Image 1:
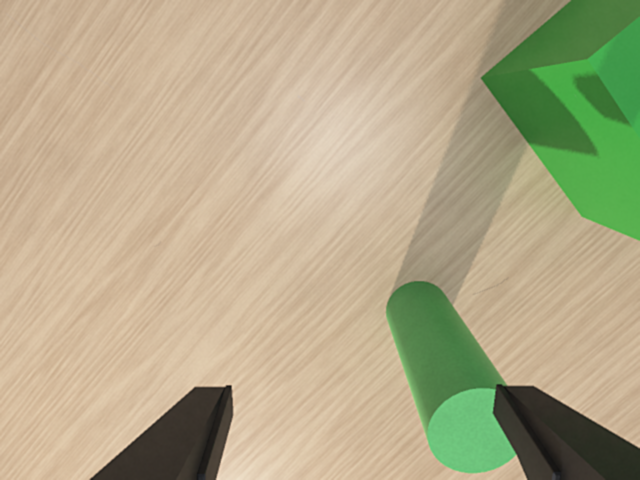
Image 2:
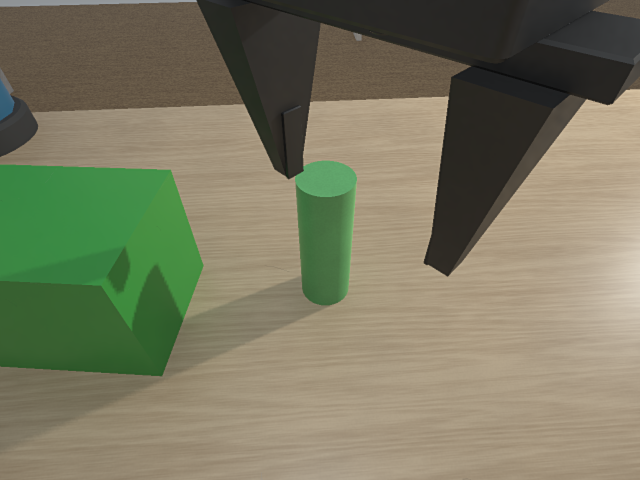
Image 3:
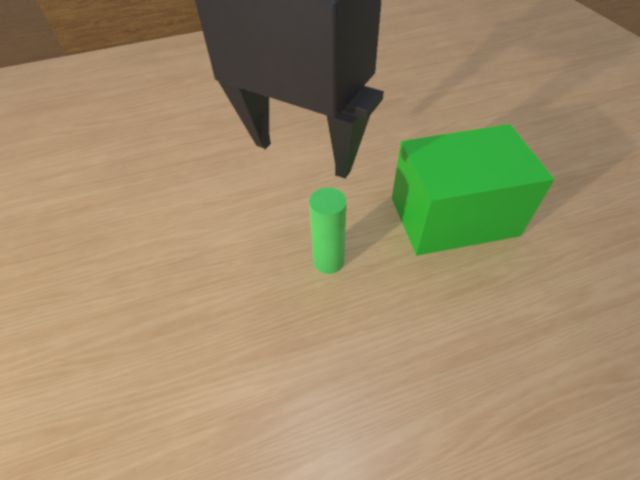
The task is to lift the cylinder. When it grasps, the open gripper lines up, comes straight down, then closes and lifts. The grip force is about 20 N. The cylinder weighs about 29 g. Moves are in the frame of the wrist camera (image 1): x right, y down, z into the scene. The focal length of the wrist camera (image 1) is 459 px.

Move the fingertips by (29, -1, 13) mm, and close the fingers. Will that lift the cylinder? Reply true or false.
false
